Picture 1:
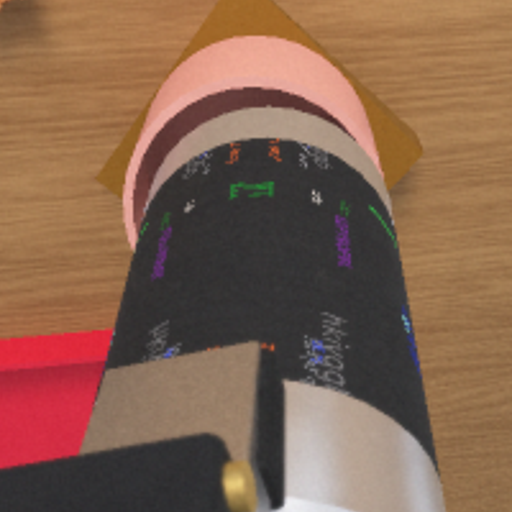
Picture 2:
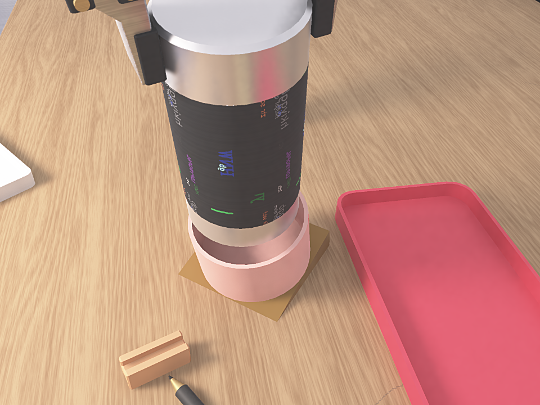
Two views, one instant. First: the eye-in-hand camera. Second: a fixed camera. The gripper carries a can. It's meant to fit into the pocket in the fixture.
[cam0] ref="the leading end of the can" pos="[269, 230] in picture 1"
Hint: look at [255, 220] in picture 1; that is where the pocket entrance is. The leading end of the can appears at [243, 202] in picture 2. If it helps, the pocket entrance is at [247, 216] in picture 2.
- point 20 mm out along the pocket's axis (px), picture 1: [254, 254]
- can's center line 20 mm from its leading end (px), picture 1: [267, 273]
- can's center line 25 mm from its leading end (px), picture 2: [241, 172]
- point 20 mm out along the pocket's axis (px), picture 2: [243, 193]
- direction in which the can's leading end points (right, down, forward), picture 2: [0.00, 0.62, 0.79]
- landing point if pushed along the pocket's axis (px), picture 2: [245, 211]
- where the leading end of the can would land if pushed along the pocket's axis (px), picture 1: [269, 217]
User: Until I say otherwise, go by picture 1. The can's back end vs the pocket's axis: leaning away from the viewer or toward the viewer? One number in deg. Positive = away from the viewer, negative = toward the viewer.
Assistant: 4.7
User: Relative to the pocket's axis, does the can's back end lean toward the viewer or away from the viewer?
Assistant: away
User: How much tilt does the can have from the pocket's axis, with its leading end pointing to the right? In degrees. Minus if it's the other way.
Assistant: 0.5
